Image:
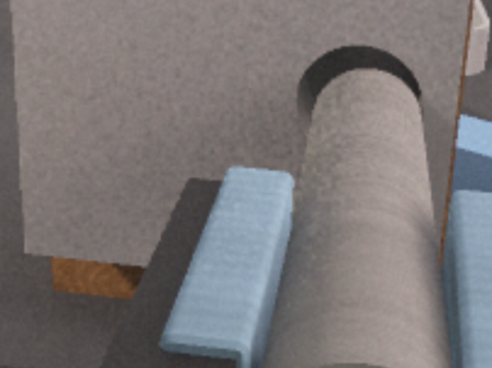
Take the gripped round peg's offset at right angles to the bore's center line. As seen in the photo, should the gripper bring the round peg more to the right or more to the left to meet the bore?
It should bring it more to the left.
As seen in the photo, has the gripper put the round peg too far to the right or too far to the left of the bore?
It has put it too far to the right.
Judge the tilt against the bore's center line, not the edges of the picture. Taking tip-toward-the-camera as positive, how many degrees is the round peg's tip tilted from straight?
-1.6 degrees
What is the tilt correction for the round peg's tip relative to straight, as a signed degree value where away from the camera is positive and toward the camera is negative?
-1.6°
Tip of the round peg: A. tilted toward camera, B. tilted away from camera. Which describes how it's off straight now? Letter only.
B
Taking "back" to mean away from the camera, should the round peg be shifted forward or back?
forward
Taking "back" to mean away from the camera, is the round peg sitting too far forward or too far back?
too far back
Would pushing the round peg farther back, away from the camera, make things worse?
Yes
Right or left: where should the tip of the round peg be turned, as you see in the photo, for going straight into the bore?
right
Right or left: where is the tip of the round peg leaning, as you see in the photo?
left
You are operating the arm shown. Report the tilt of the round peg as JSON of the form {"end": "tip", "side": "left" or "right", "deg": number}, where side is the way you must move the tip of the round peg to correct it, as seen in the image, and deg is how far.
{"end": "tip", "side": "right", "deg": 1.8}
